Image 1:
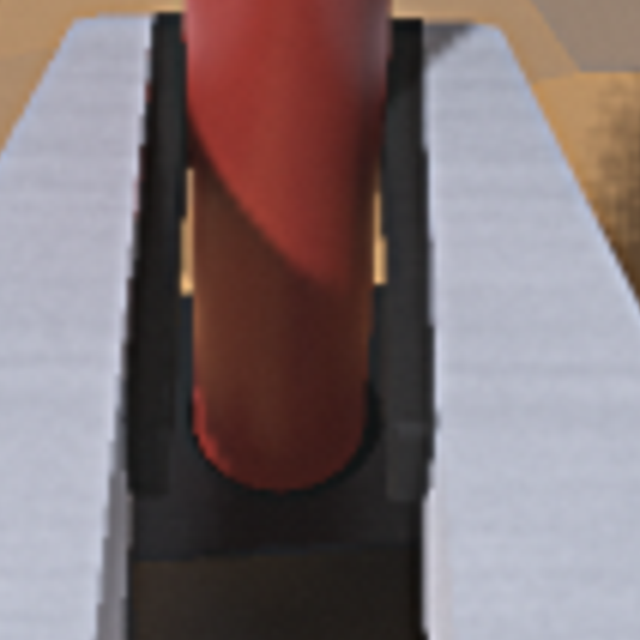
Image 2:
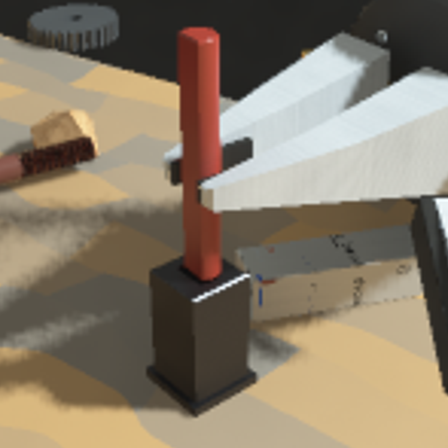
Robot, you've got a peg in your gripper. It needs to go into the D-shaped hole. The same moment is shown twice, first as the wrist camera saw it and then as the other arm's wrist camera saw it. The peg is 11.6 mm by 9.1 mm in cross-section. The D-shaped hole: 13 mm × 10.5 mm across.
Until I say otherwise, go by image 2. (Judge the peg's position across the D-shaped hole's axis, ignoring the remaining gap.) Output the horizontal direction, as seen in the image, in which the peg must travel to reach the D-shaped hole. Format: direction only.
left
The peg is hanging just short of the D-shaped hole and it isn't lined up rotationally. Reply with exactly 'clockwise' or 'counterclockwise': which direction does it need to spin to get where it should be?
counterclockwise
